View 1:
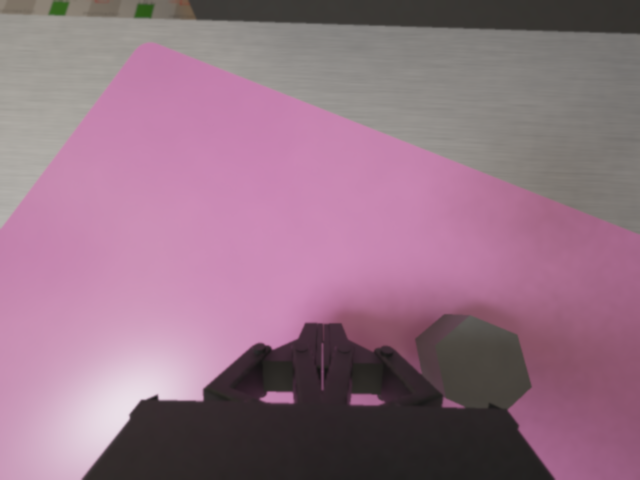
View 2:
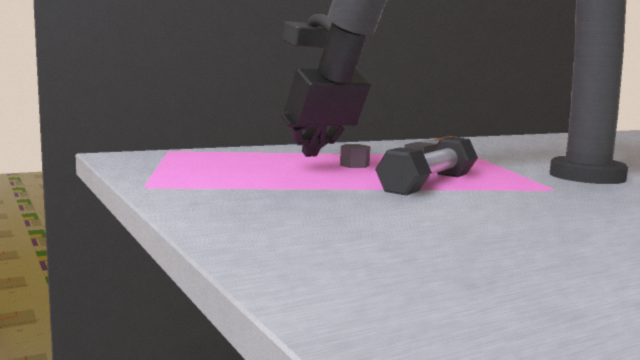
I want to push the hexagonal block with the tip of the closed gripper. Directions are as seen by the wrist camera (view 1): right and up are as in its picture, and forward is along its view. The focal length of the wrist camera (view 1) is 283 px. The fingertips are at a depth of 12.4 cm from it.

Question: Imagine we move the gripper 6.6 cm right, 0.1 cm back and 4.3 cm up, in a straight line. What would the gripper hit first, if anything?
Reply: Nothing

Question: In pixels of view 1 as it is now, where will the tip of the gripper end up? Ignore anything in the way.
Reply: (474, 236)

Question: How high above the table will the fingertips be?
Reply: 2.8 cm
